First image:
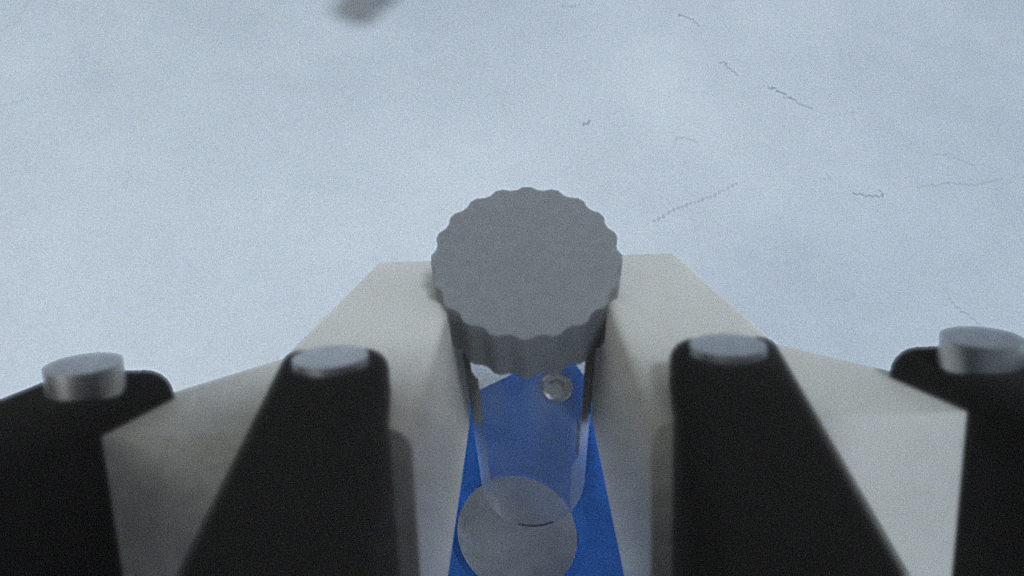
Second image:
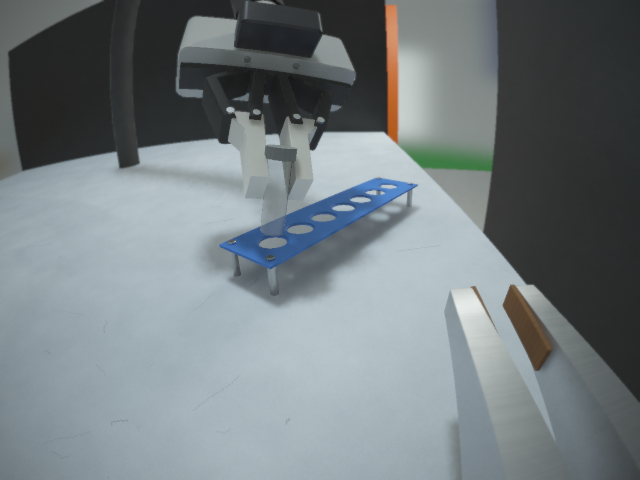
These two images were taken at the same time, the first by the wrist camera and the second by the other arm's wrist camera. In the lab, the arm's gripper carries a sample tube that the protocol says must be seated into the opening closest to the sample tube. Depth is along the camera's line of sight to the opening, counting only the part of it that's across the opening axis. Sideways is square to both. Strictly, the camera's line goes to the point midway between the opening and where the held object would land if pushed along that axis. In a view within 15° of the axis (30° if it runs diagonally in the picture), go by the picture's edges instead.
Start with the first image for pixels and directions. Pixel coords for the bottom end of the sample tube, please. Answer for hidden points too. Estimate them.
[532, 480]
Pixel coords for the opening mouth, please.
[519, 528]
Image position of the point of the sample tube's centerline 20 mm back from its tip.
[530, 408]
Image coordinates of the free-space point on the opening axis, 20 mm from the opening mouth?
[547, 466]
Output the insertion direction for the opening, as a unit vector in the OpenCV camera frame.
[-0.16, 0.58, 0.80]
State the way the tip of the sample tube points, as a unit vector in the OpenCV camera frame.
[0.03, 0.58, 0.81]
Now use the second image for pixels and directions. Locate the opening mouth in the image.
[272, 241]
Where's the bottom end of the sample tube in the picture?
[271, 232]
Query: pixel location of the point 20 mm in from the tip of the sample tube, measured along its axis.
[275, 198]
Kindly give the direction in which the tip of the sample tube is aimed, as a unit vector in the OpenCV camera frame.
[-0.14, 0.92, 0.35]
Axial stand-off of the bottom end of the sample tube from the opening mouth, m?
0.007 m
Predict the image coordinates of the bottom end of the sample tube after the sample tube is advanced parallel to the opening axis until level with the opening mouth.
[273, 244]
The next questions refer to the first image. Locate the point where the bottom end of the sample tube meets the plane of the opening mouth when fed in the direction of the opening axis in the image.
[524, 500]
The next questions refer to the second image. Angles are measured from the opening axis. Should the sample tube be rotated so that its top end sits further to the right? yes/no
no
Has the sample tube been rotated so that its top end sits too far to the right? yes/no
yes
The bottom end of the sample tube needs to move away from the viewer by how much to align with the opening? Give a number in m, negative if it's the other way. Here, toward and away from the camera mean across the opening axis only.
0.004
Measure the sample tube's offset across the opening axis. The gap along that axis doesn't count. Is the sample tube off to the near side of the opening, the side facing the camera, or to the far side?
near
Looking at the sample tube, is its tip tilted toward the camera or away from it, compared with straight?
toward
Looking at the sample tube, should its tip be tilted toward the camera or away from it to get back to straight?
away
